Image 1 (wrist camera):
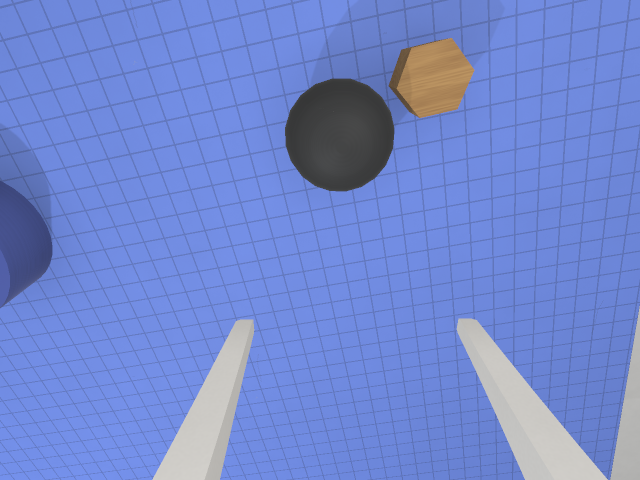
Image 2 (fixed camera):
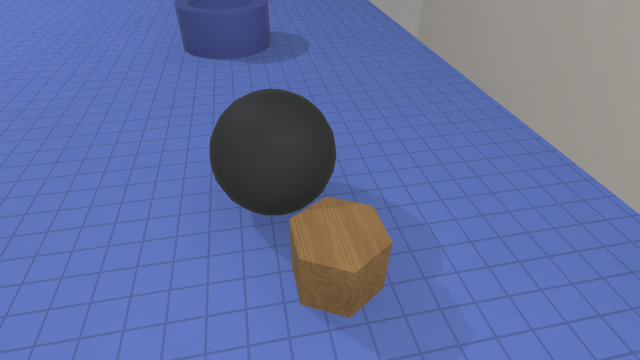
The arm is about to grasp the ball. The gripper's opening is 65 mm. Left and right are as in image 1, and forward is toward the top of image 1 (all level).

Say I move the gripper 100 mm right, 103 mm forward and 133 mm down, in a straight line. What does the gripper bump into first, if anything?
Nothing
